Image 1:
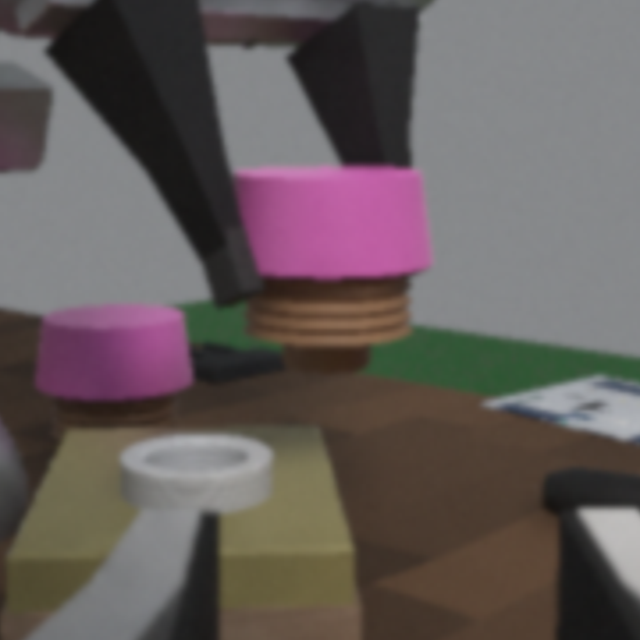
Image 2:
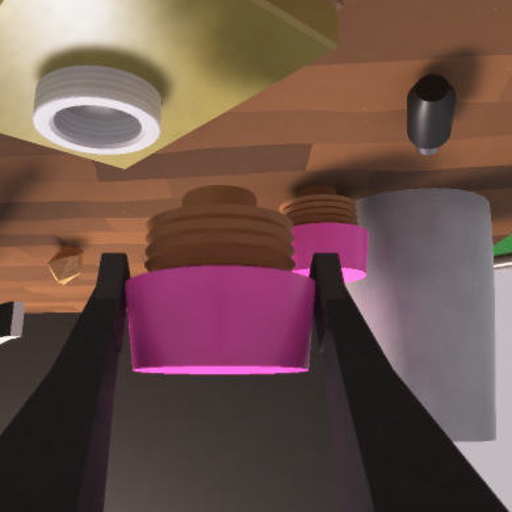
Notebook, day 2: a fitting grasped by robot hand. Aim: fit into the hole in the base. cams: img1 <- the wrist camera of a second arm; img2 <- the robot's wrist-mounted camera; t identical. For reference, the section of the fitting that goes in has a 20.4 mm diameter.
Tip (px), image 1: (327, 365)
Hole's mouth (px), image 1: (196, 453)
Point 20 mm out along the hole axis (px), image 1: (195, 365)
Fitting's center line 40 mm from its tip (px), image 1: (327, 193)
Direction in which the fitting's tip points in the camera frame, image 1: [0.00, 0.99, 0.15]
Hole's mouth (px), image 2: (97, 128)
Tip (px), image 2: (219, 198)
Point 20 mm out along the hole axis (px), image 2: (92, 199)
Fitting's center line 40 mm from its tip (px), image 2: (220, 350)
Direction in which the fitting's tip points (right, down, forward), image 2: [0.00, -0.95, 0.32]
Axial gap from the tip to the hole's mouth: 17 mm
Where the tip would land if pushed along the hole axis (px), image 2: (219, 142)
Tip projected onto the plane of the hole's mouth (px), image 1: (327, 434)

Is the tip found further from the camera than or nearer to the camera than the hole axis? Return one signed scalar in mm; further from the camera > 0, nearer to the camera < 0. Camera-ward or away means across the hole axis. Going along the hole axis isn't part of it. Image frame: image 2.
+5

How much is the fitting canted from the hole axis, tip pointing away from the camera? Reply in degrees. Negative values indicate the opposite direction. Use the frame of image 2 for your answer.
0
